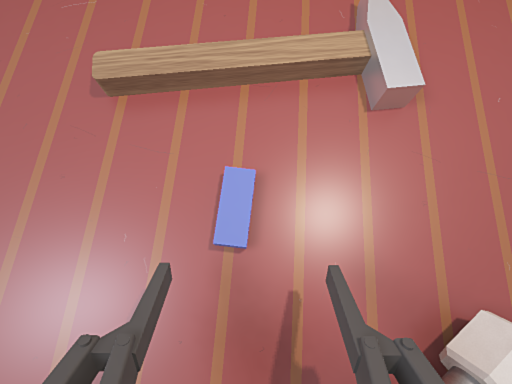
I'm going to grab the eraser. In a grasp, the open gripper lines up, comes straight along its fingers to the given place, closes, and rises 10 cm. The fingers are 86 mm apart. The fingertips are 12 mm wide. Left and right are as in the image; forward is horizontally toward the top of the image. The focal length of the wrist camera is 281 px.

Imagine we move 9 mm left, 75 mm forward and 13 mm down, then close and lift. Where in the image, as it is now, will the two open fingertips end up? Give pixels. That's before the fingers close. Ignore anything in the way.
[172, 155] and [299, 158]

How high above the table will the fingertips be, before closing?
32 mm

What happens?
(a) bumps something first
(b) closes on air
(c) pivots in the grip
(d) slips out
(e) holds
b
